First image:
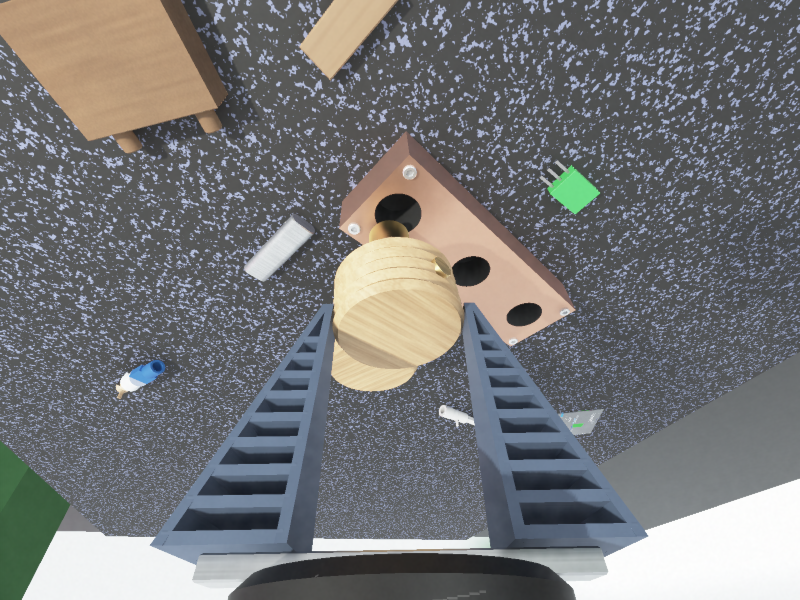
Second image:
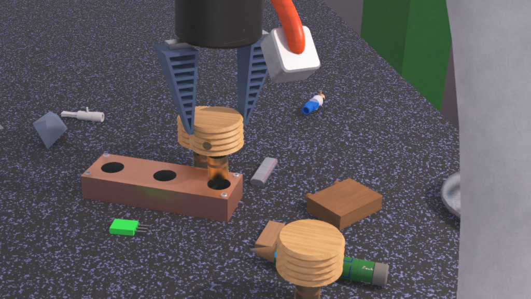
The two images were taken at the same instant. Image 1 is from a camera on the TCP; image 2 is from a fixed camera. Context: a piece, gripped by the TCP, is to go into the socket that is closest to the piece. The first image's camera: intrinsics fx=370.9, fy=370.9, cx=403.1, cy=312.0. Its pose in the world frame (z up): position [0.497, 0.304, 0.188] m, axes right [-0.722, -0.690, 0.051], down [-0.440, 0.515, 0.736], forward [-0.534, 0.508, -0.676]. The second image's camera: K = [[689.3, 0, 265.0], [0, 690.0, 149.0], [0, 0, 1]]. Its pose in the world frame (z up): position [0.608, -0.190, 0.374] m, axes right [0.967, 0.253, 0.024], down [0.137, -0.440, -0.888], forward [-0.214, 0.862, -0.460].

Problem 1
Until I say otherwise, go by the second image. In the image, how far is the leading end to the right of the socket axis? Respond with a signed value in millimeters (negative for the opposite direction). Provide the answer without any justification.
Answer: -0.3
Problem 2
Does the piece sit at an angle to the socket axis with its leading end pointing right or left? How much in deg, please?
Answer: 2.2 degrees right
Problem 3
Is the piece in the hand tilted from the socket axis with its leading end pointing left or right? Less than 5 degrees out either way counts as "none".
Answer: none
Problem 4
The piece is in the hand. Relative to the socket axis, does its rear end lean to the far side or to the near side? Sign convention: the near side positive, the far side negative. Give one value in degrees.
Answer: 1.2
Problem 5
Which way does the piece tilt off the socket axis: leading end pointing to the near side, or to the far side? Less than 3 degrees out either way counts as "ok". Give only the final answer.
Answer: ok
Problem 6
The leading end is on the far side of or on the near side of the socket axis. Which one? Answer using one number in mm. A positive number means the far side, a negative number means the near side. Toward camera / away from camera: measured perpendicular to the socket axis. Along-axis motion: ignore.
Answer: 12.5
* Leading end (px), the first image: [388, 236]
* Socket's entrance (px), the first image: [398, 214]
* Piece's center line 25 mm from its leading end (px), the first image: [392, 267]
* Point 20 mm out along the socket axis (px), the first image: [399, 238]
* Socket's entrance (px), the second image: [218, 183]
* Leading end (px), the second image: [218, 175]
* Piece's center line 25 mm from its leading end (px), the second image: [217, 154]
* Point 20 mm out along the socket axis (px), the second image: [218, 166]
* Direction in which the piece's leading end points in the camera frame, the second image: [0.01, 0.88, 0.48]
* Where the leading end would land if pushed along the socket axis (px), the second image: [218, 177]
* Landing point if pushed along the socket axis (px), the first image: [388, 234]
